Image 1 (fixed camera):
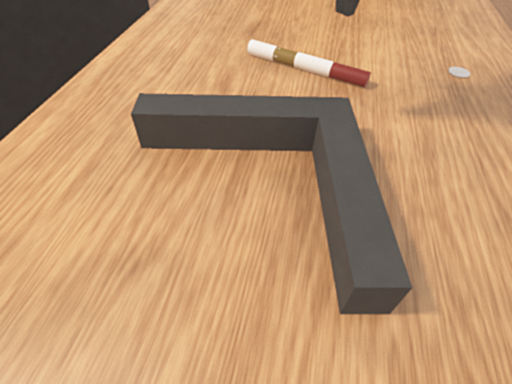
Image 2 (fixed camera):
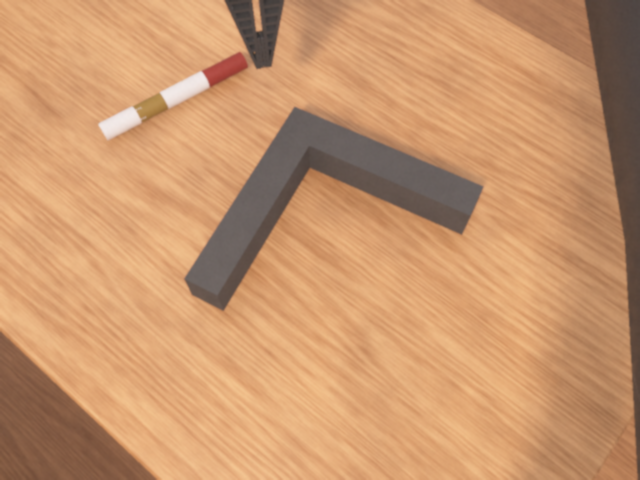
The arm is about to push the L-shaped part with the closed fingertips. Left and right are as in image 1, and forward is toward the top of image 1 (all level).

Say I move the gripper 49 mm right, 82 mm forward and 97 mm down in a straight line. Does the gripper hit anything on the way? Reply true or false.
true
